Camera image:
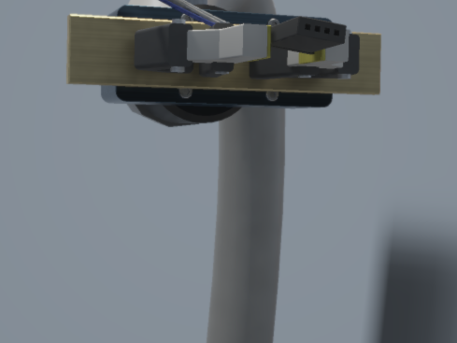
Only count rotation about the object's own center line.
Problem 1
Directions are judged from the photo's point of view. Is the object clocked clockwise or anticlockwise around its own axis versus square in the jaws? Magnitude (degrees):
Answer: 7° clockwise
